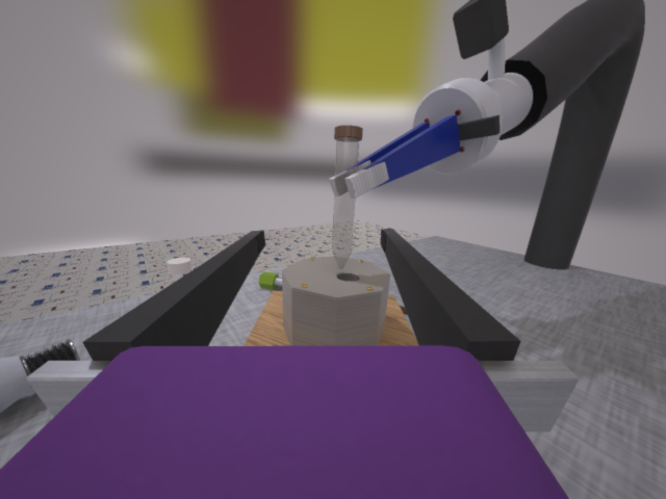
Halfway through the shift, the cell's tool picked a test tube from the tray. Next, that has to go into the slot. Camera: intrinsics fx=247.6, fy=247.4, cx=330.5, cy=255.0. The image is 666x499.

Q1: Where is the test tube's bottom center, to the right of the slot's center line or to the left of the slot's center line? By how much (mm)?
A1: 7.2 mm left
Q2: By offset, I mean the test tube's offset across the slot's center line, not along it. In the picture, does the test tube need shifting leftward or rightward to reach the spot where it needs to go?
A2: It needs shifting rightward.
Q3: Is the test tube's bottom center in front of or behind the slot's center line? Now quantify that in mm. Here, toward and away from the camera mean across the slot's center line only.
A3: Can't tell exactly from this view: somewhere between 1.0 mm in front and 9.0 mm behind. I'd look again from closer, or from another side.
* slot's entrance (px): (348, 276)
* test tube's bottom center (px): (340, 268)
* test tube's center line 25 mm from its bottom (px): (342, 240)
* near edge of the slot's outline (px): (348, 280)
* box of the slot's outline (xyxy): [337, 272, 359, 280]
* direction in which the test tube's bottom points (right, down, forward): [-0.04, 0.97, 0.25]
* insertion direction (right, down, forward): [-0.04, 0.95, 0.30]
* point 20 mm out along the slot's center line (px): (349, 254)
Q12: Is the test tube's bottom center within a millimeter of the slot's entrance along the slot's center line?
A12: no
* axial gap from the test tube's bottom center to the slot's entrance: 6.3 mm
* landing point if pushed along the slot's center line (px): (340, 275)
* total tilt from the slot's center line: 3°
